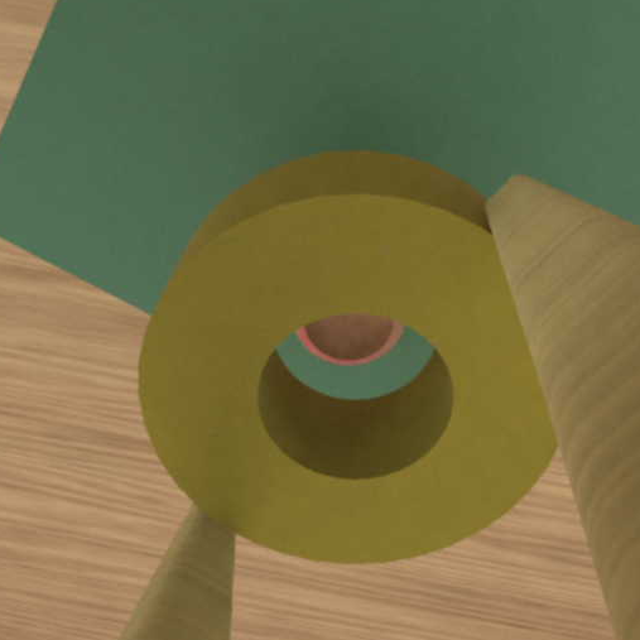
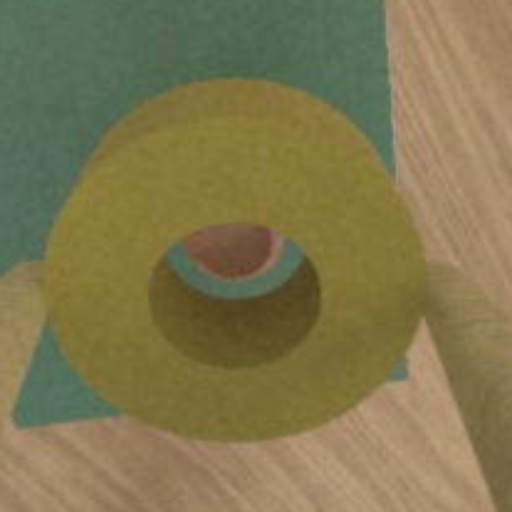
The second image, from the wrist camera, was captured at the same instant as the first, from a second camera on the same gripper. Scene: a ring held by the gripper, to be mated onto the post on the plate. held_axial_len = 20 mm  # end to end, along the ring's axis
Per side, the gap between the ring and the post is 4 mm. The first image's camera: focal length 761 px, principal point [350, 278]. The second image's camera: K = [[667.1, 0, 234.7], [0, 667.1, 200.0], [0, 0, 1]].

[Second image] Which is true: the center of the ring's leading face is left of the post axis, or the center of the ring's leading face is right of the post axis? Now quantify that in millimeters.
0.3 mm right
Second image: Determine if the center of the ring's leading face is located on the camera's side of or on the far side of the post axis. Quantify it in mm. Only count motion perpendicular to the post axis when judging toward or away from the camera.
1.6 mm to the camera's side
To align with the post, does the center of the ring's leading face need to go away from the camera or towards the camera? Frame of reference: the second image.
away
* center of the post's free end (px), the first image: [348, 321]
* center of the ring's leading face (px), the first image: [355, 329]
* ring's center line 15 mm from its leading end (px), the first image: [355, 380]
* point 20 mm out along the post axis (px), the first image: [347, 391]
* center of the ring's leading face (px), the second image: [235, 236]
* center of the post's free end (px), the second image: [233, 244]
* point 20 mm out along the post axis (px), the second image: [233, 307]
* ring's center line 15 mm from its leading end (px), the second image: [235, 281]
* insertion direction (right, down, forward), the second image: [0.00, -0.42, 0.91]
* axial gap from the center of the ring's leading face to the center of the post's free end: 0.2 mm
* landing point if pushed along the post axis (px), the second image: [235, 236]
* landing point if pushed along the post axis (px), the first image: [355, 328]
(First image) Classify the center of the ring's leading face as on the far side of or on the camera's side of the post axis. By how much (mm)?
1.2 mm to the far side
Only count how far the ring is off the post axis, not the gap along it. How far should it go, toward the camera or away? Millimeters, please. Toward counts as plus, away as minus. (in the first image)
+1.2 mm
